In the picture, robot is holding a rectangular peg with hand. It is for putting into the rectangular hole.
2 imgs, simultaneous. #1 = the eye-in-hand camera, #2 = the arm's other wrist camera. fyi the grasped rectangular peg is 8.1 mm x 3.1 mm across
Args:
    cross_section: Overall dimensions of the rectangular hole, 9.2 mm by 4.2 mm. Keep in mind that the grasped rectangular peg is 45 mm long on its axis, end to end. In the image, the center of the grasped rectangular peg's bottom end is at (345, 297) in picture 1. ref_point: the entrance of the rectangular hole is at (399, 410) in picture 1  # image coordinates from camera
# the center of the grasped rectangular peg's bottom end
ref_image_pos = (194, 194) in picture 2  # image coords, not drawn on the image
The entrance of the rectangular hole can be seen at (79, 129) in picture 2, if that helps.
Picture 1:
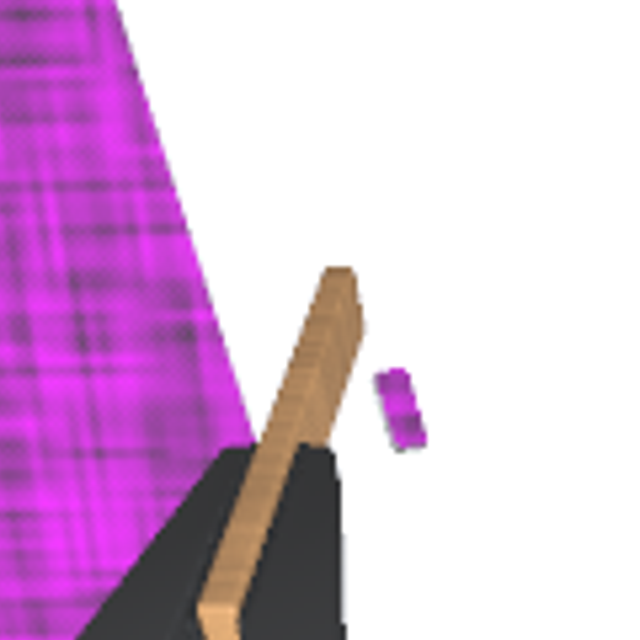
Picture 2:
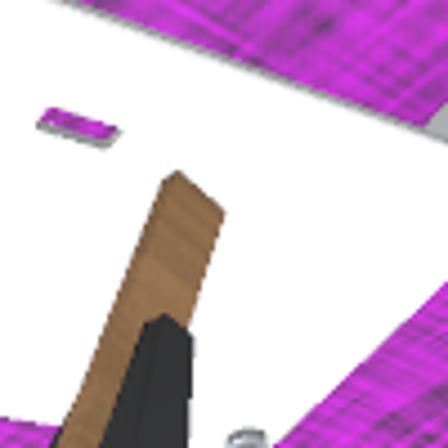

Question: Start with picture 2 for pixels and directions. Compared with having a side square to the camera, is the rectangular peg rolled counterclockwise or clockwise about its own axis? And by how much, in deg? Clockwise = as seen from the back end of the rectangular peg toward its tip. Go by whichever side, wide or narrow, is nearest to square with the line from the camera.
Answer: Clockwise, 28°

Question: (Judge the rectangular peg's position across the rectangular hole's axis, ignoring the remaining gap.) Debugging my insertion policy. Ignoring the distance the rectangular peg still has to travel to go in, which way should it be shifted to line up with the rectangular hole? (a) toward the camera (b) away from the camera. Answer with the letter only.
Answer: a

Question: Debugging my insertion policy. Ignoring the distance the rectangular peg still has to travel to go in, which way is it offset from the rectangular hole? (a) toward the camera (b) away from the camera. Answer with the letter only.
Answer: b

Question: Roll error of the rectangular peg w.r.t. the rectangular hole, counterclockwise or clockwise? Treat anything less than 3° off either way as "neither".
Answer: Clockwise

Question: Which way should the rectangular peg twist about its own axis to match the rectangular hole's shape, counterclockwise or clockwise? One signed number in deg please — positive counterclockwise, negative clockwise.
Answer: 13

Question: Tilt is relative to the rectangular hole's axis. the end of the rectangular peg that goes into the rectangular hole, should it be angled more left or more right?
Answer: left

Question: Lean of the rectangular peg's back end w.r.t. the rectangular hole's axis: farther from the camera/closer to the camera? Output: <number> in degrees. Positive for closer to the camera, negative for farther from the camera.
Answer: 13

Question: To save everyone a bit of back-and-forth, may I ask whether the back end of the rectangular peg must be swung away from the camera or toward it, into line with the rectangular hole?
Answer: Away
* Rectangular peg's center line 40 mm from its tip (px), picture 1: (241, 594)
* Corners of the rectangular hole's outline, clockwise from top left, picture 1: (367, 373), (406, 365), (430, 447), (392, 454)
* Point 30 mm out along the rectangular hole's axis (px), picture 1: (307, 529)
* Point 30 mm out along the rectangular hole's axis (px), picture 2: (91, 345)
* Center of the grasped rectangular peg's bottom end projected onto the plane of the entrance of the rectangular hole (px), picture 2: (191, 162)
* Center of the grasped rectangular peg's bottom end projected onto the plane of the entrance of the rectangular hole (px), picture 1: (360, 283)

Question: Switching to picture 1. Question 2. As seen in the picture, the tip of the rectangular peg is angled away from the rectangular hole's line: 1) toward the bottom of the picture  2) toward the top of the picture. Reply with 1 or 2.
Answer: 2
